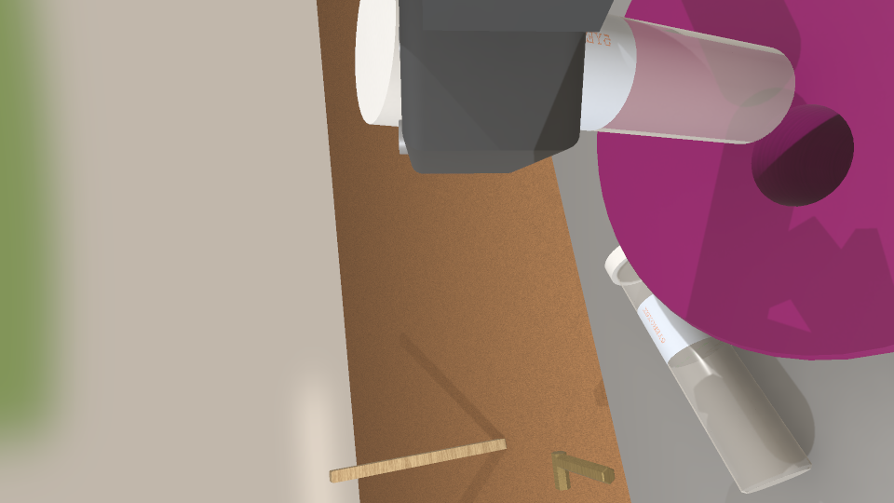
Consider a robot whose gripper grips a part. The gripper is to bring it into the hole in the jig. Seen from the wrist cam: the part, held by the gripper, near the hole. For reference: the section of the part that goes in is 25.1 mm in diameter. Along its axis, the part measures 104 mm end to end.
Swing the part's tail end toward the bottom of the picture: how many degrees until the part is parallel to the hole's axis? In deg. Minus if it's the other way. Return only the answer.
0

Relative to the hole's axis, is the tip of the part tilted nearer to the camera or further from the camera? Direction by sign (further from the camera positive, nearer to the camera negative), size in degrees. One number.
0

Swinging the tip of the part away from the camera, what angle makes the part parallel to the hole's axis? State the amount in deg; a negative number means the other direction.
0

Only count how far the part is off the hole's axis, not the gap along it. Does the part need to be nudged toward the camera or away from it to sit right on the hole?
Toward it

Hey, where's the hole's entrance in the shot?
(798, 156)

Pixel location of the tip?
(750, 96)

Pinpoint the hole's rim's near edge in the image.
(850, 164)

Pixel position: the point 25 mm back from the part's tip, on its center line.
(681, 86)

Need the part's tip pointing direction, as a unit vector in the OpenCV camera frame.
[0.92, -0.02, 0.40]

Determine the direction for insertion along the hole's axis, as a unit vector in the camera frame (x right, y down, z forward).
[0.92, -0.02, 0.40]

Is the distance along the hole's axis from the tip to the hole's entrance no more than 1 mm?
No

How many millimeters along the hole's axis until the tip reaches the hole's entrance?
9.2 mm

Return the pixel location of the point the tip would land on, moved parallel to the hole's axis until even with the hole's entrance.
(773, 100)

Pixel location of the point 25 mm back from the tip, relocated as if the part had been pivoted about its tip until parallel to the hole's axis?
(681, 86)

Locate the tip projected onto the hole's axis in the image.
(774, 154)
